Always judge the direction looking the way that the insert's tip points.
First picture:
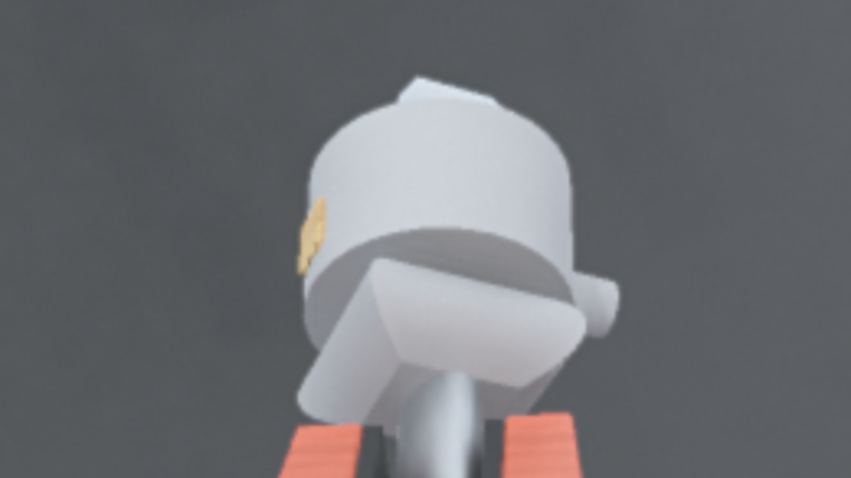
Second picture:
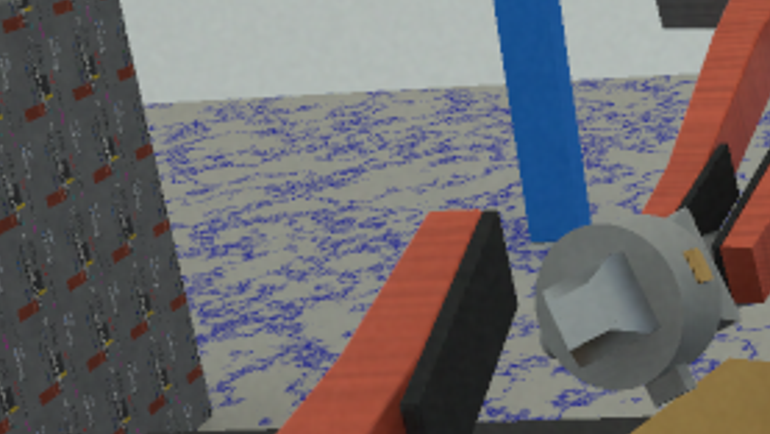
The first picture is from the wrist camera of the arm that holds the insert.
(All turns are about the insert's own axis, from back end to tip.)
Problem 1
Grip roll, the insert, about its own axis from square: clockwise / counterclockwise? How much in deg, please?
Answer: 27° clockwise
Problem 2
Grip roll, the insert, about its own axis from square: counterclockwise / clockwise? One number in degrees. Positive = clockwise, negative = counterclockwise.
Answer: +27
